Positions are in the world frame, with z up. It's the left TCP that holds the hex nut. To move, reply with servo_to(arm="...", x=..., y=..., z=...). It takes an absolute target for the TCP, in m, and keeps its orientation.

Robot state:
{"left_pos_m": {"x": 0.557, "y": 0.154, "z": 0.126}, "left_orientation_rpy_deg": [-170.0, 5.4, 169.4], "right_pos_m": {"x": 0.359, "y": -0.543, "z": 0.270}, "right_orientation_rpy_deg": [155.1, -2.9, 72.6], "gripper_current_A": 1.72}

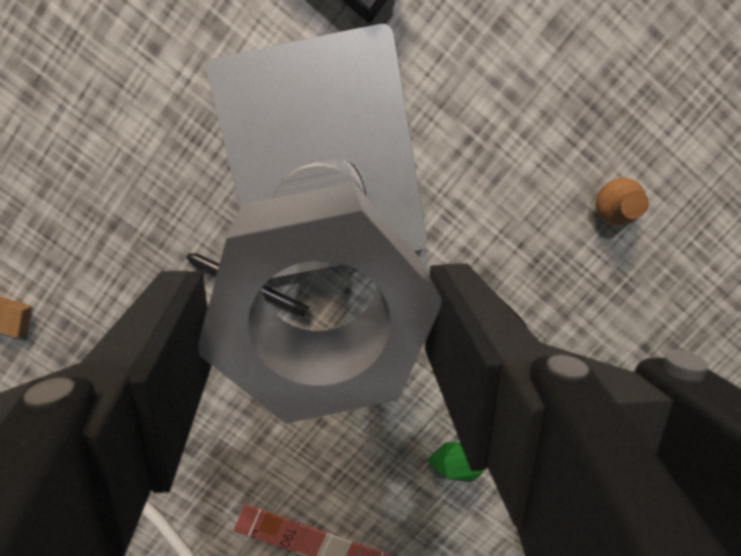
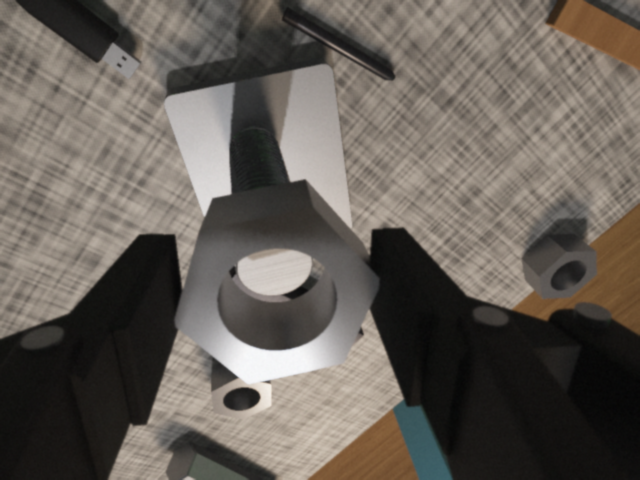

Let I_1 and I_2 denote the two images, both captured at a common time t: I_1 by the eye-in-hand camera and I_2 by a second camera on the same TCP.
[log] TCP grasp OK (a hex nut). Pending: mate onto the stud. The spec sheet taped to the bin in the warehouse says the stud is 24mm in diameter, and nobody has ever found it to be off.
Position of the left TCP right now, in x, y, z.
{"x": 0.557, "y": 0.154, "z": 0.126}
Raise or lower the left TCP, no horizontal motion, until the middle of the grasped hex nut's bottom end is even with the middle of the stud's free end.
servo_to(arm="left", x=0.557, y=0.154, z=0.112)
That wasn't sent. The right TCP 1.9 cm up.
servo_to(arm="right", x=0.359, y=-0.543, z=0.289)
